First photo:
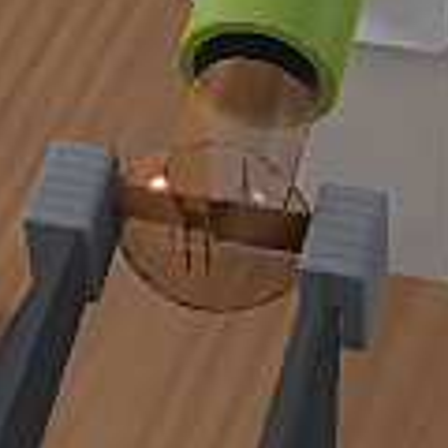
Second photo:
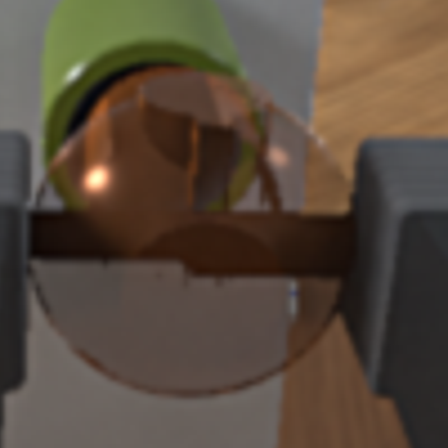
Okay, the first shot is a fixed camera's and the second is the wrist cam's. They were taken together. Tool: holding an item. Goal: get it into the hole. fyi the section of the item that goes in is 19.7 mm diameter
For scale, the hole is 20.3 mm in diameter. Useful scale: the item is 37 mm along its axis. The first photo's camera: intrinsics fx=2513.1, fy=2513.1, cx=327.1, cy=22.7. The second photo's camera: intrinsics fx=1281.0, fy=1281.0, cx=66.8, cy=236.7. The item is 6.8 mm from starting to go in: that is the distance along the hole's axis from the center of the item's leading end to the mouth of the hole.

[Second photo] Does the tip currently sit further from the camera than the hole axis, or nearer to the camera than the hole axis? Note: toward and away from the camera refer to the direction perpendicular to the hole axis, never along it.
Nearer
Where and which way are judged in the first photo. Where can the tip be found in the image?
[254, 98]
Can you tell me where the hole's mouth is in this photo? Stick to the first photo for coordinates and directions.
[257, 76]
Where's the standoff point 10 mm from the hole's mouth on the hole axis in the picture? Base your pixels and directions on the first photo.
[242, 123]
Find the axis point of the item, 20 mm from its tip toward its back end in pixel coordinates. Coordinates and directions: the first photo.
[224, 194]
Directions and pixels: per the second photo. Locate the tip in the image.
[169, 146]
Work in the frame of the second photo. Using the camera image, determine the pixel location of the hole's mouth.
[152, 146]
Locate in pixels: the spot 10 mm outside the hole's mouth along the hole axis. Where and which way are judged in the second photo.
[158, 179]
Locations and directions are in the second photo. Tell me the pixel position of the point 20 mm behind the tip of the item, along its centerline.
[185, 218]
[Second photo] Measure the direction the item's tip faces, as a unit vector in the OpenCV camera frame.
[-0.01, -0.43, 0.90]
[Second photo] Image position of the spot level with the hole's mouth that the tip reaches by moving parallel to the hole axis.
[165, 125]
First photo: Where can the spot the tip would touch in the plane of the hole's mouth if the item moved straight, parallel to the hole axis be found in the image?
[264, 67]
